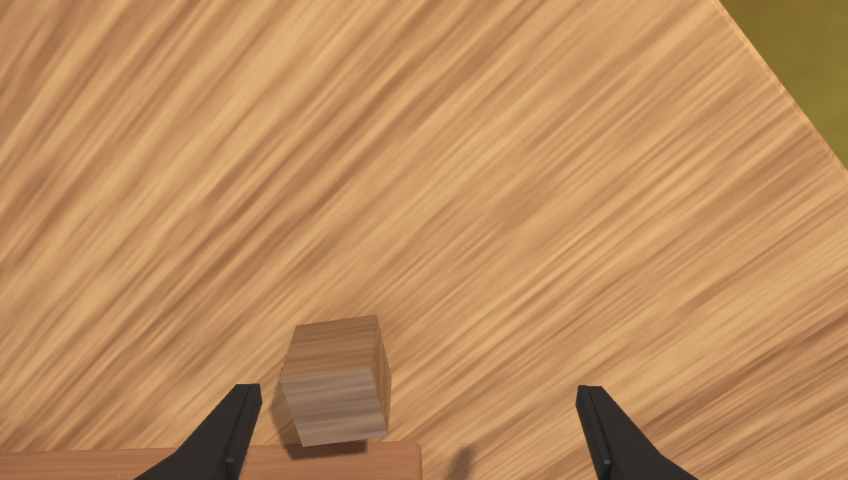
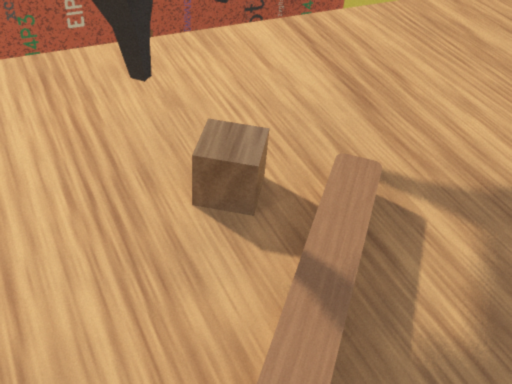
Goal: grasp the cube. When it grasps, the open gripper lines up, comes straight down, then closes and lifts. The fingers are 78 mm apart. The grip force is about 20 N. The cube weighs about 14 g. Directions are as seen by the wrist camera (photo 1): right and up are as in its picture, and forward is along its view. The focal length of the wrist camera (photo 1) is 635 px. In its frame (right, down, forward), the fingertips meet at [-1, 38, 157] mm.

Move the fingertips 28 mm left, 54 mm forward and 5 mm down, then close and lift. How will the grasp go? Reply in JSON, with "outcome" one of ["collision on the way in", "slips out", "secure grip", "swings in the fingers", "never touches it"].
{"outcome": "secure grip"}
